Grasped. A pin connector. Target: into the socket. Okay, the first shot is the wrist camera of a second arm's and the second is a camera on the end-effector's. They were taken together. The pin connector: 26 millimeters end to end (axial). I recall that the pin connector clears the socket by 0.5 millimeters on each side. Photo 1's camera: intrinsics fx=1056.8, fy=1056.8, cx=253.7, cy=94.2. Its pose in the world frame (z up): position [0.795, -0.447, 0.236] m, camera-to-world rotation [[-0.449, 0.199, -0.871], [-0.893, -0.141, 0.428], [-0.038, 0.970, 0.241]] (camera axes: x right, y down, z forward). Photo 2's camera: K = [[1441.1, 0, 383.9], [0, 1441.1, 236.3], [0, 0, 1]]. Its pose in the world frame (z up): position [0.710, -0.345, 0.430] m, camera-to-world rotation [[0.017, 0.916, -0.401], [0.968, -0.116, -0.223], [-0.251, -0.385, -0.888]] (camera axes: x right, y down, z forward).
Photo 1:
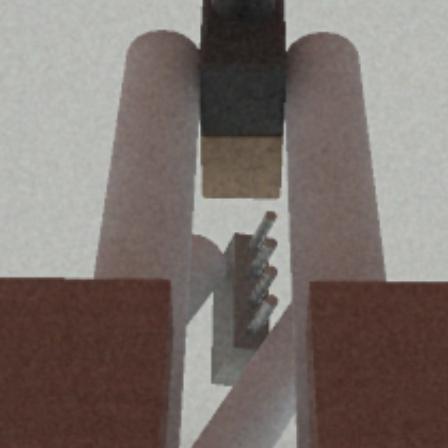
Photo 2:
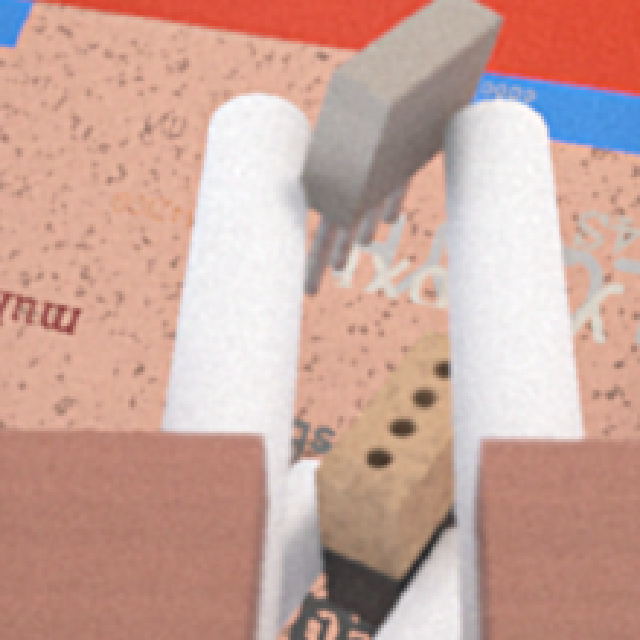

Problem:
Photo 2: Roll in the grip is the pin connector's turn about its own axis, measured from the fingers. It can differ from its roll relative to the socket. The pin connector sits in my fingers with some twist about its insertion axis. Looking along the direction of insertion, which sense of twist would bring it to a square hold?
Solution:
Counterclockwise
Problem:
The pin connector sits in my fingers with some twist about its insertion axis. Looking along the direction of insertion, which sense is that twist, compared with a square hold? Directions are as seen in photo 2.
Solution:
Clockwise
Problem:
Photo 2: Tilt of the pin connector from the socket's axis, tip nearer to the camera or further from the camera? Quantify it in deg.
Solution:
Further, 1°
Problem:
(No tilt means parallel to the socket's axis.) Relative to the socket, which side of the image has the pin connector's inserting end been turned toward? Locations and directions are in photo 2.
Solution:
Left
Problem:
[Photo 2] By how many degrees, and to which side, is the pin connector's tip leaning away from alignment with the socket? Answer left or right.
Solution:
17 degrees, left
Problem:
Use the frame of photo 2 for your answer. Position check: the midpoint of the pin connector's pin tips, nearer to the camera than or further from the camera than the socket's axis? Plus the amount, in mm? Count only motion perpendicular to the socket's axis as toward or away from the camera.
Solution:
Nearer, 0.2 mm
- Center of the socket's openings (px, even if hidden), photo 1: [242, 133]
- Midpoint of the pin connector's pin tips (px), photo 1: [271, 257]
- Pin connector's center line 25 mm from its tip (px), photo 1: [230, 326]
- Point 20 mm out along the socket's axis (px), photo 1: [240, 223]
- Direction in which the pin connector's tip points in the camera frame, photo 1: [0.28, -0.60, -0.75]
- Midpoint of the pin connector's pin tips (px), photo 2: [350, 251]
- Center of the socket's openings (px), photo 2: [413, 411]
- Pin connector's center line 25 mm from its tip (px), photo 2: [420, 51]
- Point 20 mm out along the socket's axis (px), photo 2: [409, 278]
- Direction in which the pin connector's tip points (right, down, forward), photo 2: [-0.27, 0.73, 0.63]
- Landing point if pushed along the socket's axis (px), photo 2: [360, 415]
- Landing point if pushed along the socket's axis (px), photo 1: [276, 150]
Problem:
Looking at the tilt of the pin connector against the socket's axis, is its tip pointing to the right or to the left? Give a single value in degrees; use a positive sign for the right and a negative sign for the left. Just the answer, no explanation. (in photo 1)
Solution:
15
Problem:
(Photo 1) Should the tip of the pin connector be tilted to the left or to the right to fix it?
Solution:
The tip should be tilted to the left.
